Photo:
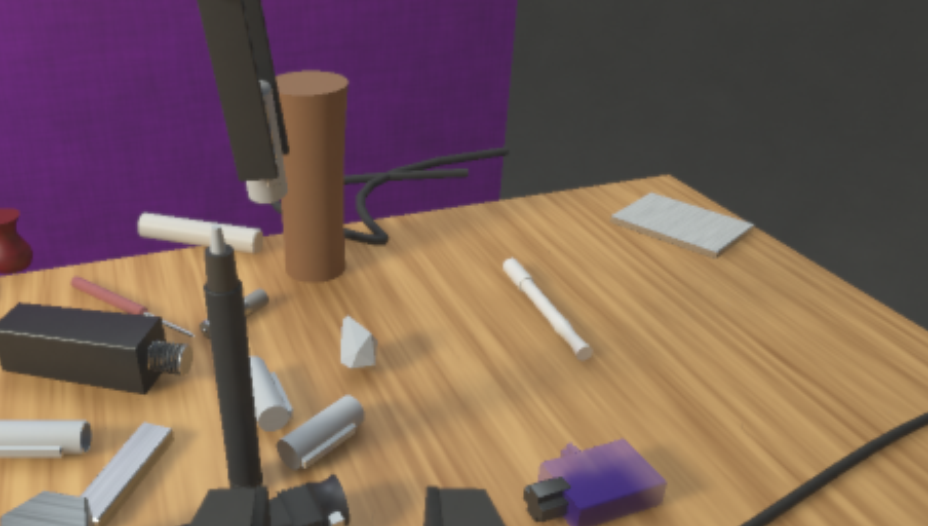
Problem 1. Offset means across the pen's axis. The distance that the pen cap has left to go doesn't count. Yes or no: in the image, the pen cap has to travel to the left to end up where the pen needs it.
Yes
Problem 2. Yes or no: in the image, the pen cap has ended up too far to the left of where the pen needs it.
No
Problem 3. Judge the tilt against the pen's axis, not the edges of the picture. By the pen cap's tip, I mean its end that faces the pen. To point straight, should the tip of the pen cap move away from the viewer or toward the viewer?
toward
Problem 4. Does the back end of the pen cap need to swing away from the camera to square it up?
Yes
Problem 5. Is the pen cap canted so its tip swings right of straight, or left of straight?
Right
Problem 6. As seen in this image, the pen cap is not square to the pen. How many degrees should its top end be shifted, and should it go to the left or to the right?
5.4 degrees, to the right
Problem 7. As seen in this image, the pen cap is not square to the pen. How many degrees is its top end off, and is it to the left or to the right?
5.4 degrees, to the left
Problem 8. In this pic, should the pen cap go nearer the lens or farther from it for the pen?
Nearer
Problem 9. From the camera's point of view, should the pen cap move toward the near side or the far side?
Toward the near side.
